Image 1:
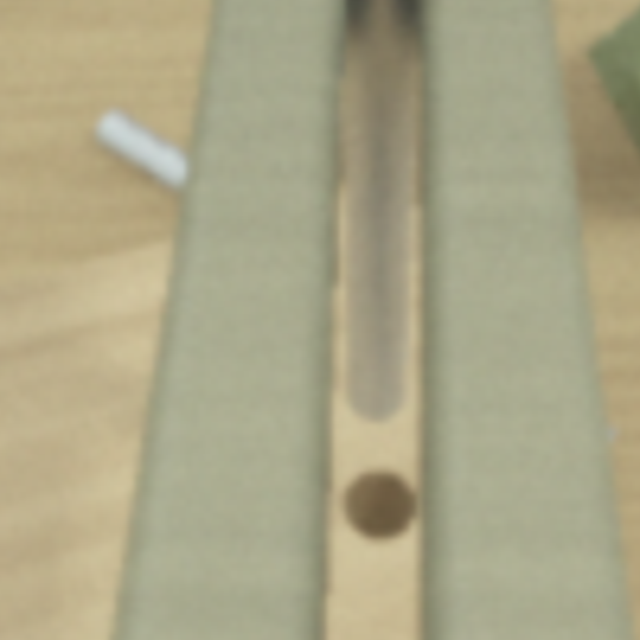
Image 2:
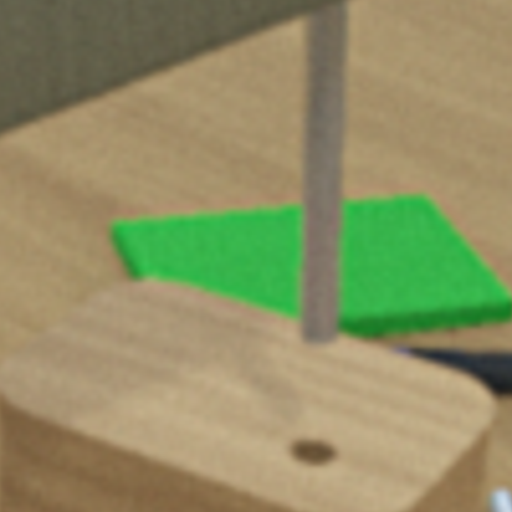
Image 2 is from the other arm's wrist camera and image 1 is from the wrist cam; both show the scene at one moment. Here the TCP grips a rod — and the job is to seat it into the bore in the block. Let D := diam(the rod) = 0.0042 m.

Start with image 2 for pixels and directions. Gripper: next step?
Tilt the rod's top 4° right and 2° towards the camera, pivoting on its leading end. Move the rod 0.6 mm right and 1.3 mm towards the camera. Then push it straight in.
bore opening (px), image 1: (379, 504)
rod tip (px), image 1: (376, 394)
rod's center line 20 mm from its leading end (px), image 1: (379, 226)
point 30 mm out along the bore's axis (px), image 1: (420, 261)
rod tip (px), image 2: (319, 337)
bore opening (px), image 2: (312, 452)
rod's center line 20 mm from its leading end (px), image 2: (323, 156)
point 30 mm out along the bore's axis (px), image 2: (339, 200)
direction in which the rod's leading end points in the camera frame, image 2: [0.03, 0.78, 0.63]
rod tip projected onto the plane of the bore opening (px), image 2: (307, 445)
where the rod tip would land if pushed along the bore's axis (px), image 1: (360, 497)

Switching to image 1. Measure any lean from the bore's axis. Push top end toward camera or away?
away

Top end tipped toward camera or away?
toward
